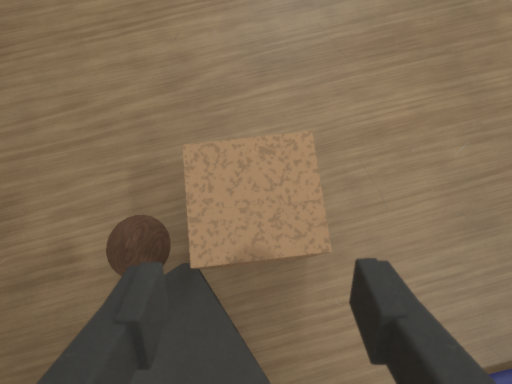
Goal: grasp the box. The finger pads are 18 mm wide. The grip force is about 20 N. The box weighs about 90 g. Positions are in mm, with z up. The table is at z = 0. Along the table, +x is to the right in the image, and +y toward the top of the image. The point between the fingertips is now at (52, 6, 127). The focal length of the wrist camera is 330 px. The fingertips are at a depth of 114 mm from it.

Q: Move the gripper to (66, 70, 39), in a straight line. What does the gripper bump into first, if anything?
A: The box
